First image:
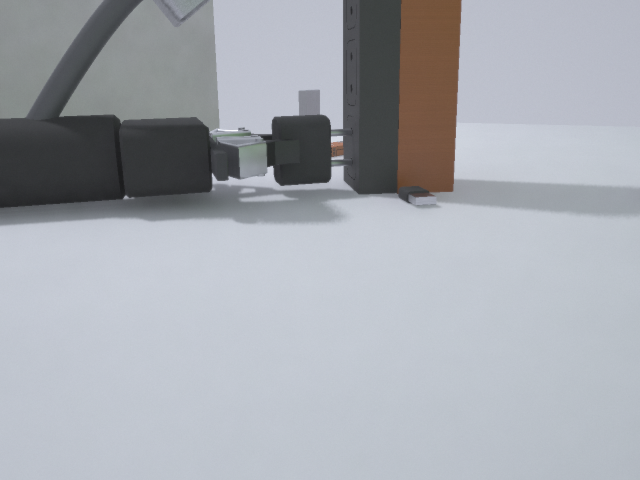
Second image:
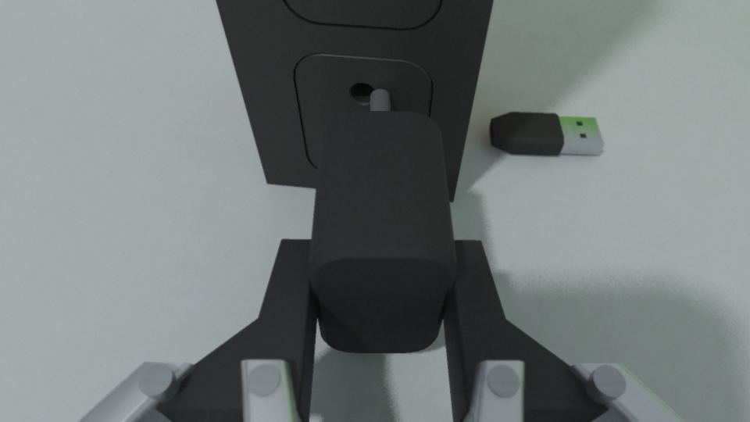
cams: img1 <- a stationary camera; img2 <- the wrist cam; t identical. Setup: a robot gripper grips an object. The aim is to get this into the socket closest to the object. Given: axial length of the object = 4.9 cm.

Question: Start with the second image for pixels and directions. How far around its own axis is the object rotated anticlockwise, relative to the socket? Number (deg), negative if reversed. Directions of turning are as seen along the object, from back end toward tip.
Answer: -1

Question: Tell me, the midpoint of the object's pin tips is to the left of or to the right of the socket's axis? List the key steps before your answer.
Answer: Tip at [379, 126], socket at [363, 125]
Gap along the axis ≈ 0.4 mm
Pushed straight in, it lands at [379, 125]
Its miss has a component of 15.4 px to the right
Scale that way ≈ 4.13 px/mm
Offset = 15.4 / 4.13 = 3.7 mm
Answer: Right

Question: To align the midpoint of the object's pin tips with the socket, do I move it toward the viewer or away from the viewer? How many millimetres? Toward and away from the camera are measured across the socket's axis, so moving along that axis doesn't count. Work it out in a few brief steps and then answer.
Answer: The second image: tip at [379, 126], socket at [363, 125]
The first image: tip at [351, 147], socket at [351, 147]
Let g be the gap along the axis, d the offset away from the second image's camera, and s the offset to the right in the second image
s ≈ 3.7 mm
In the second image it looks -0.6 mm out along the axis: 0.68 g + 0.73 d - 0.02 s = -0.6
In the first image it looks -0.3 mm out along the axis: 0.98 g + 0.05 d - 0.18 s = -0.3
Solving: g = 0.4 mm, d = -1.1 mm
Answer: 1.1 mm away

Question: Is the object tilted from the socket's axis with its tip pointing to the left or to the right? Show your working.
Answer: Tip at [379, 126]
30 mm back along its center line: [380, 228]
If it were straight, that would be at [360, 226]
The difference has a component of 19.5 px to the right
At about 4.91 px/mm, that's 19.5 / 4.91 = 4.0 mm
Its back end leans asin(4.0 / 30) = 8° that way, so its tip points to the left
Answer: Left
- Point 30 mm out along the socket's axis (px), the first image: [304, 148]
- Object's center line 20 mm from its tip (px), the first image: [321, 148]
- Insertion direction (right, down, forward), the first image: [0.99, -0.05, 0.13]
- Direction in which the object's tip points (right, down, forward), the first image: [0.96, -0.09, 0.26]
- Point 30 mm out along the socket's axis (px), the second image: [342, 224]
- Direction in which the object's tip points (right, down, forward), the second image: [0.00, -0.80, 0.60]
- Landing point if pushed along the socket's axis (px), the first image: [352, 147]
